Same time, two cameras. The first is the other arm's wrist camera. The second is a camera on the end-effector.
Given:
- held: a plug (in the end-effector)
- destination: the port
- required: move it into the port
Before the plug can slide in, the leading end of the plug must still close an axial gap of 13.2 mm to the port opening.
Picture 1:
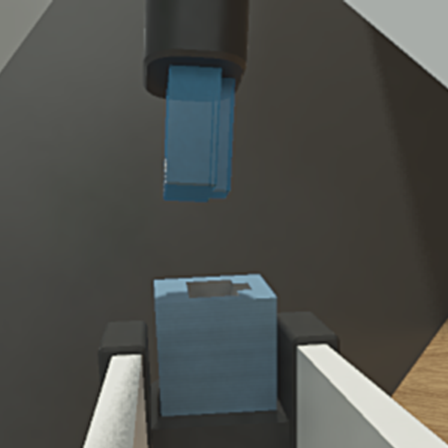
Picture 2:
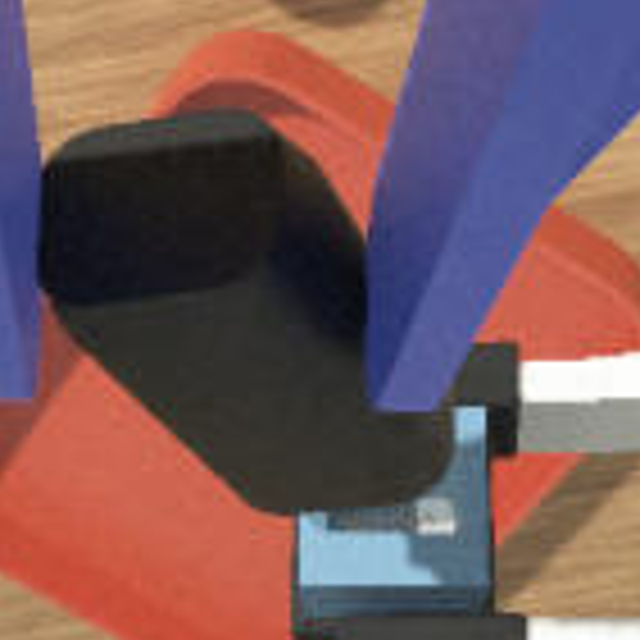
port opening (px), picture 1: [211, 288]
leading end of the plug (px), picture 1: [188, 193]
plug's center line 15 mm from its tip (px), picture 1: [192, 80]
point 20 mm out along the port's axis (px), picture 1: [206, 140]
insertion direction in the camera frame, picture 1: [0.05, 0.94, 0.35]
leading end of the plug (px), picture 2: [393, 489]
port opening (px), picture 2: [392, 494]
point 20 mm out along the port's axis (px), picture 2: [393, 436]
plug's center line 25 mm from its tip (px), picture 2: [301, 380]
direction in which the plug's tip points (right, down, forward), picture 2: [0.31, 0.38, 0.87]
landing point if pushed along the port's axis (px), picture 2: [392, 524]
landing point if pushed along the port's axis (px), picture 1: [192, 289]
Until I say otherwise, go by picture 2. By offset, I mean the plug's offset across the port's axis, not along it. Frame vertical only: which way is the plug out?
Toward the bottom
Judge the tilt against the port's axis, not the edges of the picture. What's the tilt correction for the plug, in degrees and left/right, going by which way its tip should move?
15.2° left
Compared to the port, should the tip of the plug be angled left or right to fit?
Left.
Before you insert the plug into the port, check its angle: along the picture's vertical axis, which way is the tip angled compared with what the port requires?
Down
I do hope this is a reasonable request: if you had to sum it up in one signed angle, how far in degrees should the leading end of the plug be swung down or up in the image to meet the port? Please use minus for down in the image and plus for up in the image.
+5.3°
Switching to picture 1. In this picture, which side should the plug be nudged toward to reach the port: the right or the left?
It should be nudged toward the right.
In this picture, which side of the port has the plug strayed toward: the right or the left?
It has strayed toward the left.
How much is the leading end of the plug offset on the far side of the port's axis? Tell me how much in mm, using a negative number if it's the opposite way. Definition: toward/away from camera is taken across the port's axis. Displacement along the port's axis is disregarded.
-0.1
